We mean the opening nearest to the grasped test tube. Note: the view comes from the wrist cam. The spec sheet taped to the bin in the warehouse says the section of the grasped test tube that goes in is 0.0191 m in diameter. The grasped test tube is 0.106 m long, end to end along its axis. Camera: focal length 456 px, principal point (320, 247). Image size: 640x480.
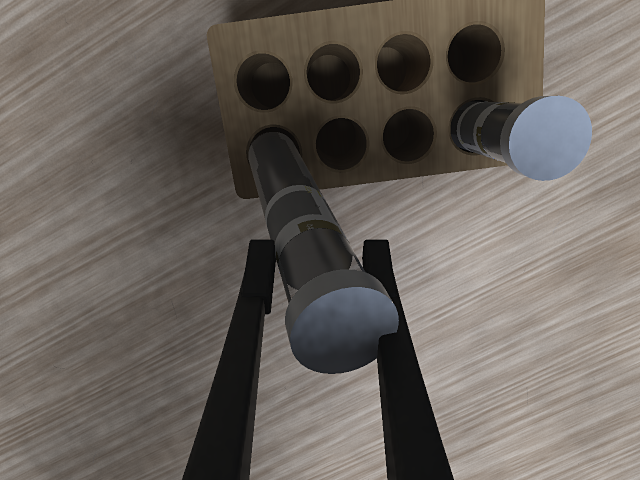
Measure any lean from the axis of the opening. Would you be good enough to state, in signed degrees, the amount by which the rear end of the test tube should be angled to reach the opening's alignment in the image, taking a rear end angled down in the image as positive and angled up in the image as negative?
-13°

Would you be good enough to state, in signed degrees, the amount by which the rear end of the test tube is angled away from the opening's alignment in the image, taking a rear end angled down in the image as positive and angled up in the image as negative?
+13°

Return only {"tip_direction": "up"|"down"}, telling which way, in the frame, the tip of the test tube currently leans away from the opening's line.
{"tip_direction": "up"}

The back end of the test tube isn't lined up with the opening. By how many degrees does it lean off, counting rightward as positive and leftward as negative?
+12°

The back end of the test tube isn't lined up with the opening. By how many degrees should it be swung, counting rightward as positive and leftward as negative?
-12°
